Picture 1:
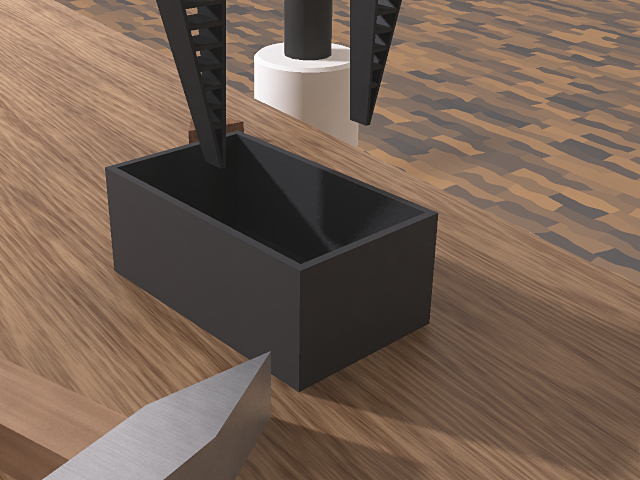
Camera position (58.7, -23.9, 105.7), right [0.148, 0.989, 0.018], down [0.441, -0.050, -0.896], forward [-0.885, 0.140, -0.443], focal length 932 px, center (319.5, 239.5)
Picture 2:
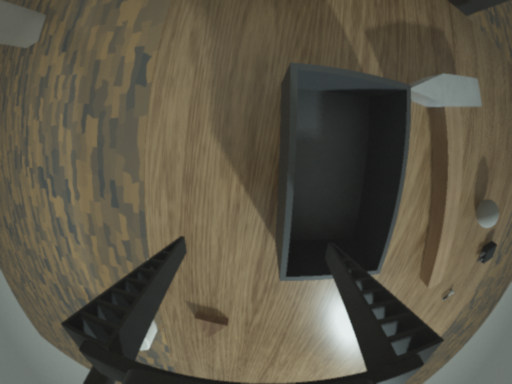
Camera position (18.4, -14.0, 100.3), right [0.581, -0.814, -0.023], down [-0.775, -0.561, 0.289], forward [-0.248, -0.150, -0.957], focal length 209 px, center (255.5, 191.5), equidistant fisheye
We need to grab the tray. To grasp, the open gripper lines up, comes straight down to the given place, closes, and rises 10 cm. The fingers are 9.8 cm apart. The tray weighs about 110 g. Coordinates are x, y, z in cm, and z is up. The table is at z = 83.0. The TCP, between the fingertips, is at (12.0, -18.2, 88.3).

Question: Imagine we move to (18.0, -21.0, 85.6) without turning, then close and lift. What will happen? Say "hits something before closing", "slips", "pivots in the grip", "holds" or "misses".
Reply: holds

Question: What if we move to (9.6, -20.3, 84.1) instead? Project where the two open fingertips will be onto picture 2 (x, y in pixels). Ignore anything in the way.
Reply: (207, 251) and (312, 255)

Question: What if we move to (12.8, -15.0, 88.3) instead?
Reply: (152, 210) and (299, 218)

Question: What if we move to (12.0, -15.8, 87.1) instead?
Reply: (164, 218) and (298, 225)
